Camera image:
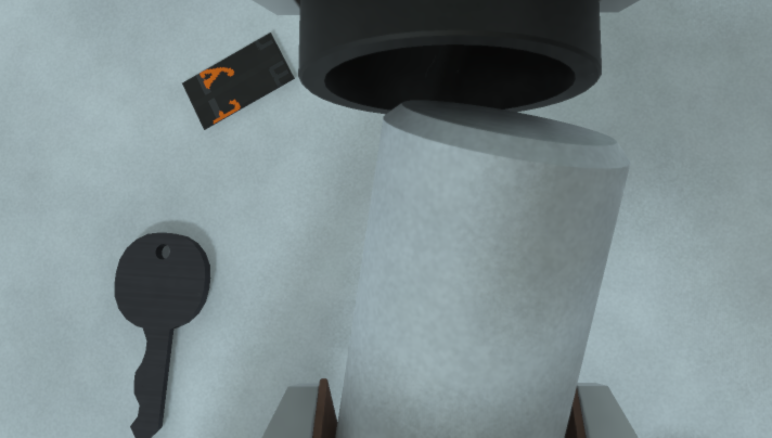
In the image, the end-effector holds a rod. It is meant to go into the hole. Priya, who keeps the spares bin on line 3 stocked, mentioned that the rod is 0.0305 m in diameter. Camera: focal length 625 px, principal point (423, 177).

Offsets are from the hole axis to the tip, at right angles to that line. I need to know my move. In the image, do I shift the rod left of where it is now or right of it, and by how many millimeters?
Left of it, 7.3 mm

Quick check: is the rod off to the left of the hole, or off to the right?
It's off to the right.

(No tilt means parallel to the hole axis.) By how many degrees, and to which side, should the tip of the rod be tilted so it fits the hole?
11° to the left

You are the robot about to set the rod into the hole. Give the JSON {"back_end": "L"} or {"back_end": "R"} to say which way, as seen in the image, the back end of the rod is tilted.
{"back_end": "L"}

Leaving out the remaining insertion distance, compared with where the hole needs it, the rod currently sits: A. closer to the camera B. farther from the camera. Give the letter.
A

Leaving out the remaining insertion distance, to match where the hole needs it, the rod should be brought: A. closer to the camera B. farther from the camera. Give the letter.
B

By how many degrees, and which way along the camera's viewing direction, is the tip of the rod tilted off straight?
19° toward the camera

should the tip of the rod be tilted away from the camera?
yes

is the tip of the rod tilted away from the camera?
no
